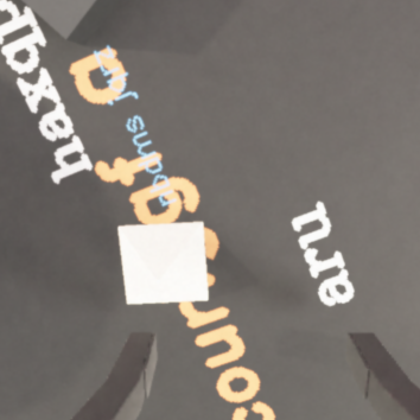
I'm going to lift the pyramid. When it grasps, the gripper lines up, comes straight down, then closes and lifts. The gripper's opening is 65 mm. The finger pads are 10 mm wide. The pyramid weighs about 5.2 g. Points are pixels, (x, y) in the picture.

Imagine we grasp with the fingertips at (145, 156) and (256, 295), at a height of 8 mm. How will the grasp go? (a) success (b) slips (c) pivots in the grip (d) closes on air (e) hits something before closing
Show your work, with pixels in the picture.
Way in: clear.
Between the pads: nothing. They close 5 mm short of it.
Answer: d
